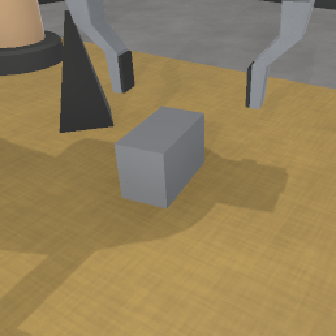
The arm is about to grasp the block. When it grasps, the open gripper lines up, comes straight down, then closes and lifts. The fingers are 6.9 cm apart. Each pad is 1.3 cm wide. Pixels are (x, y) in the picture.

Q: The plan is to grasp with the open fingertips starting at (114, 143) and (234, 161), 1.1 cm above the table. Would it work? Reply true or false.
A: true
